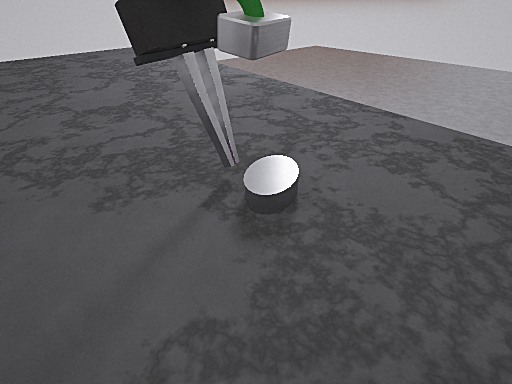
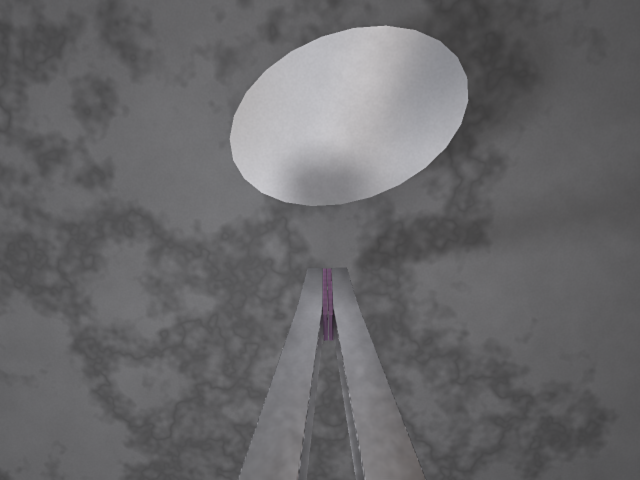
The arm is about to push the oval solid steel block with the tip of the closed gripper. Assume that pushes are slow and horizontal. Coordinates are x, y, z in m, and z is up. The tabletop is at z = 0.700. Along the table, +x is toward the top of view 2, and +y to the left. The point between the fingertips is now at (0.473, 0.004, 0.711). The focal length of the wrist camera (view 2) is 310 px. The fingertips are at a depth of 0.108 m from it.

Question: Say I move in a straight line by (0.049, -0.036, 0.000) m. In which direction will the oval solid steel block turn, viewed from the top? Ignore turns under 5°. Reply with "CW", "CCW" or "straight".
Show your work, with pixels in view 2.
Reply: The push goes from (327, 280) to (438, 133).
In view 2, it goes mostly up.
The center of mass is at (345, 126).
The push's line passes right of the center of mass.
Pushing up, right of the center of mass, turns it counterclockwise.
Answer: CCW
